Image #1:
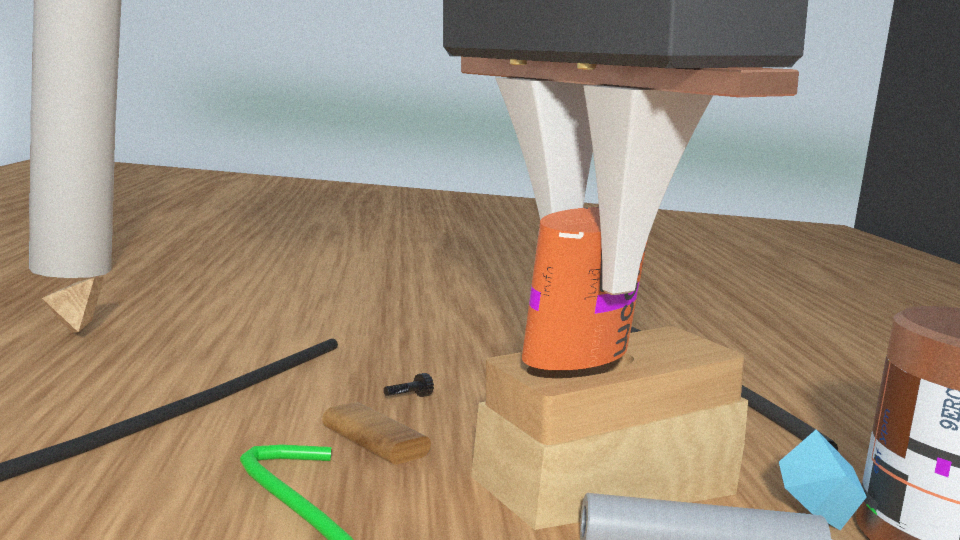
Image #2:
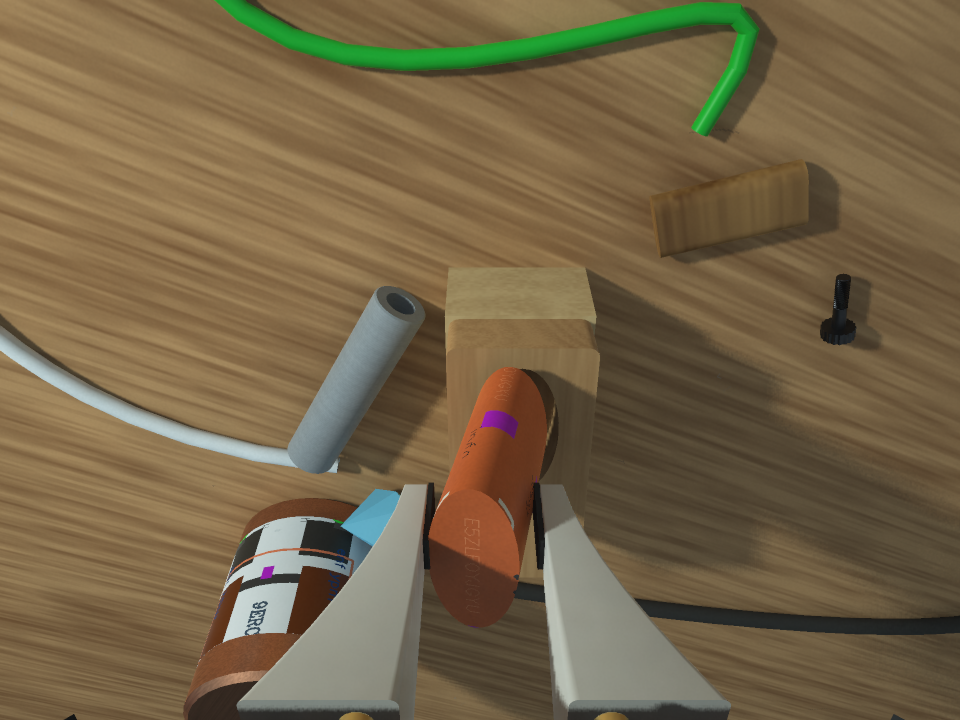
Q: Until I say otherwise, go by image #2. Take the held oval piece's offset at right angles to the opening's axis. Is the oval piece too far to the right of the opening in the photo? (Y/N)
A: N

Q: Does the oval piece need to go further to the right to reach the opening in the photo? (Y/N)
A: Y

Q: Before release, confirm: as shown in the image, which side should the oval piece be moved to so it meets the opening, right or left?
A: Right

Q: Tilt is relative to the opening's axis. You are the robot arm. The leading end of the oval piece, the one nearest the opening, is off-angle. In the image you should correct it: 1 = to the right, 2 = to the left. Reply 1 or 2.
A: 2

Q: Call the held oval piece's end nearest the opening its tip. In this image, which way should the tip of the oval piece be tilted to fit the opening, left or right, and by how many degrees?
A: Left, 11 degrees

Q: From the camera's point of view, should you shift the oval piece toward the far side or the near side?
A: The far side
